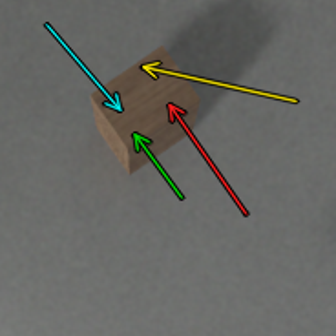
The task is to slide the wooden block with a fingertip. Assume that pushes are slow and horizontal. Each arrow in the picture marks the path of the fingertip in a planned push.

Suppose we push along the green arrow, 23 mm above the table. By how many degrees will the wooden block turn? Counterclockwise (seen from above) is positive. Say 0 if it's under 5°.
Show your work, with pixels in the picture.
The push goes from (181, 197) to (135, 134).
In the picture, it goes mostly up.
The center of mass is at (144, 114). Projected to the push's height, it's at (145, 105).
The push's line passes left of the center of mass.
Pushing up, left of the center of mass, turns it clockwise.
Answer: -22
